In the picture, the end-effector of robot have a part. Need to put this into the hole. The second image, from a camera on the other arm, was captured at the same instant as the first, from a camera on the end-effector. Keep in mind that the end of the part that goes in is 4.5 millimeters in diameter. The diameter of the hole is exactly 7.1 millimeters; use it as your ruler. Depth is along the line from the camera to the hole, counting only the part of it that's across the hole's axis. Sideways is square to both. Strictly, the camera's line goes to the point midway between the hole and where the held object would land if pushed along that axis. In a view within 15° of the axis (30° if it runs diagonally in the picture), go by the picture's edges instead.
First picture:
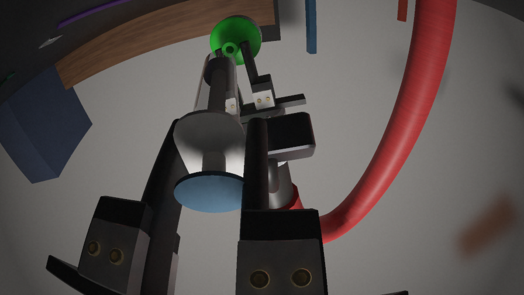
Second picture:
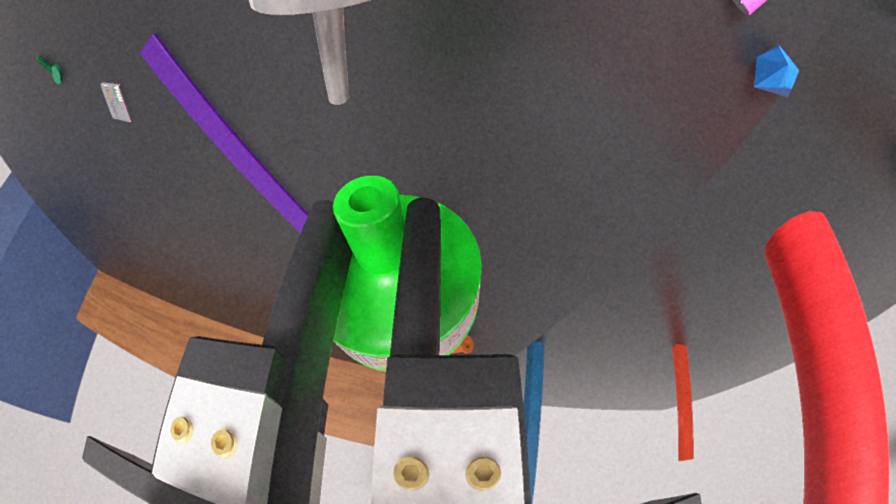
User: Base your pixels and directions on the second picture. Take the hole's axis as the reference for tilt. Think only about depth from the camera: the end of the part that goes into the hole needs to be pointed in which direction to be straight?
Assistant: Toward the camera
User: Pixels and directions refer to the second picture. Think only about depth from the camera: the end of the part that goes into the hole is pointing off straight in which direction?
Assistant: Away from the camera
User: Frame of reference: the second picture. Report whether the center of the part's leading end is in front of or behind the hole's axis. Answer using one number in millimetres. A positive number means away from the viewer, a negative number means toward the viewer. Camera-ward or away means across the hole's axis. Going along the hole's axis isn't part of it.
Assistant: 4.5
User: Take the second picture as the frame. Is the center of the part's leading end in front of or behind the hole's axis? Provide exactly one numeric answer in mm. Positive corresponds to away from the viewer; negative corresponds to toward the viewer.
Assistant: 4.5
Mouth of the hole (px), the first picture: x=229, y=49
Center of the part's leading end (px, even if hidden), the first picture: x=221, y=52
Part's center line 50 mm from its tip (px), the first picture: x=218, y=87
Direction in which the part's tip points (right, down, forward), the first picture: [-0.13, -0.75, 0.65]
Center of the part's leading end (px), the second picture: x=339, y=98
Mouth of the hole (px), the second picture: x=365, y=198
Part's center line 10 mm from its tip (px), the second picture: x=332, y=49
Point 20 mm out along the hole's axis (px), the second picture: x=339, y=119
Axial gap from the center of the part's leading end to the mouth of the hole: 21.6 mm
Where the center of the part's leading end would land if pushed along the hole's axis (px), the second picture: x=364, y=182
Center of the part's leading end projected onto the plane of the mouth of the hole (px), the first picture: x=227, y=45
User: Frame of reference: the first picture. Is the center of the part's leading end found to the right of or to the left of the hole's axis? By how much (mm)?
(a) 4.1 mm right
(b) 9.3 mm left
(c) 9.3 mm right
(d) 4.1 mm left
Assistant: d
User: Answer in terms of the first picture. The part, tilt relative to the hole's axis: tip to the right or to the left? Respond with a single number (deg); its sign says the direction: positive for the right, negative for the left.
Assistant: -11
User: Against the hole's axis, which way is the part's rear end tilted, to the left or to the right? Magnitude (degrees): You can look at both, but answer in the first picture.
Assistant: Right, 11 degrees
